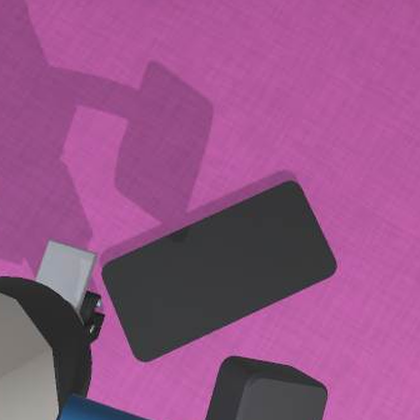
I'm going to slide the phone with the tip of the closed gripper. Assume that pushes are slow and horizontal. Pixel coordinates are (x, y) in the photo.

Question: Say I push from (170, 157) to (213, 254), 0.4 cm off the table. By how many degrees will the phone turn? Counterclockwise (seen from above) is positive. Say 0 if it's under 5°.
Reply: 0
